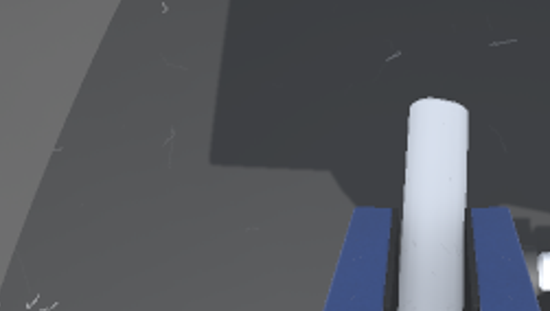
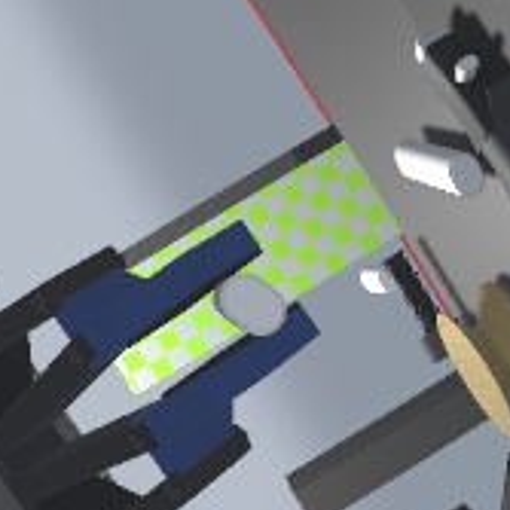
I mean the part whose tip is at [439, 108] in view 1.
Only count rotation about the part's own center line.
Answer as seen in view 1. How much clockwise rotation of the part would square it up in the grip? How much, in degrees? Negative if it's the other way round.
-17
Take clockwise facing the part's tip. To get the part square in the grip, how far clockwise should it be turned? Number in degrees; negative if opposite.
17
